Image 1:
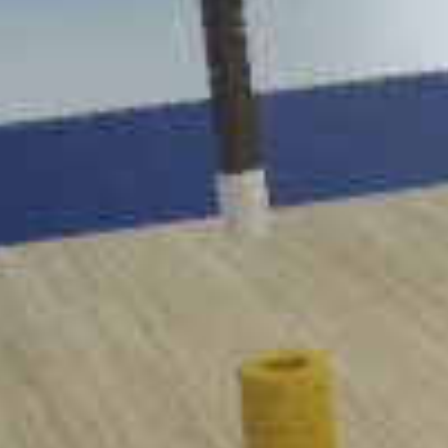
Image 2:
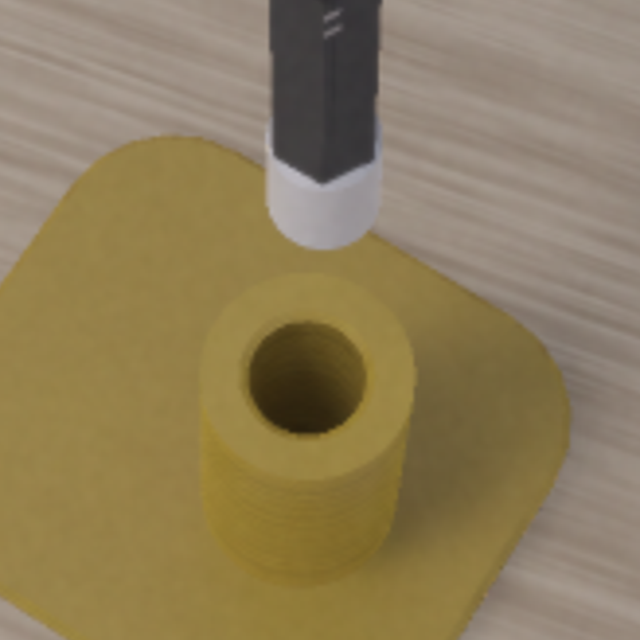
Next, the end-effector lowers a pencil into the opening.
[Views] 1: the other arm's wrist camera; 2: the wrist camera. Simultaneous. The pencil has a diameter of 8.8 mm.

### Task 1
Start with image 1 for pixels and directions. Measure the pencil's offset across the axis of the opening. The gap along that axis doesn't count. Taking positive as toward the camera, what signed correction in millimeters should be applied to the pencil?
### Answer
-2.5 mm
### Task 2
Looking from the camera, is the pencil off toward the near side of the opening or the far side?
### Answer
Near side
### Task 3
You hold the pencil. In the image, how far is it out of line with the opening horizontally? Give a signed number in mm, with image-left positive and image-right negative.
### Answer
+4.9 mm
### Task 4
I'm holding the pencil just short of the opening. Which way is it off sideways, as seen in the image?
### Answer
Left.
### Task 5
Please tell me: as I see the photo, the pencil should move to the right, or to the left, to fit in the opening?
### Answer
To the right
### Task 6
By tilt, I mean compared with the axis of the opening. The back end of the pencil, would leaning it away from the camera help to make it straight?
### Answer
Yes
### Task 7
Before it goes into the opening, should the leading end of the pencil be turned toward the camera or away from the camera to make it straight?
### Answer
toward
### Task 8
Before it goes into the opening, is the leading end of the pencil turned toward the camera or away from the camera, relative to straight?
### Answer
away
